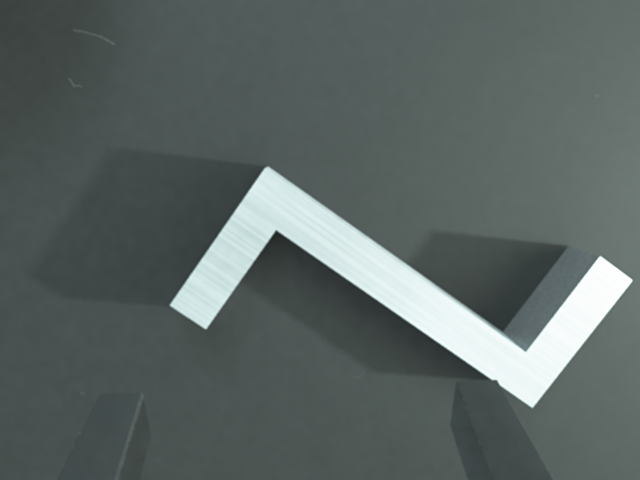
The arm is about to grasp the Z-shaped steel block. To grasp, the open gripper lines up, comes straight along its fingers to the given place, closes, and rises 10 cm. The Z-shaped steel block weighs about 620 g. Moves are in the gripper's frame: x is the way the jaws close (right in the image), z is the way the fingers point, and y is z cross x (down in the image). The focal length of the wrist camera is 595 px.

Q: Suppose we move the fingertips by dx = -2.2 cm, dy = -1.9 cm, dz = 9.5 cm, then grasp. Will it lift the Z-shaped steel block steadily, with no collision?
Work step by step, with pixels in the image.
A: Open fingertips: [132, 170] and [328, 165]
Their height above the table: 2.4 cm
Way in: clear.
The fingers overlap it by 0.3 cm from their tips.
They only catch its edge, so the first finger pushes it aside.
Answer: No.

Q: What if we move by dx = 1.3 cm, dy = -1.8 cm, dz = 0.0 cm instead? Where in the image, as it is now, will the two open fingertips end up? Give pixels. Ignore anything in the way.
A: [200, 346] and [525, 335]

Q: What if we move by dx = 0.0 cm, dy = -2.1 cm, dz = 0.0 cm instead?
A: [131, 335] and [463, 324]

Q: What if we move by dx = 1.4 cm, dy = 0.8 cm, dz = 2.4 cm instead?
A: [228, 367] and [482, 358]

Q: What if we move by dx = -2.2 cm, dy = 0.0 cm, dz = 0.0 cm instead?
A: [40, 419] and [350, 407]

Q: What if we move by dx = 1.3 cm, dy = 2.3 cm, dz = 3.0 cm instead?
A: [229, 395] and [465, 386]
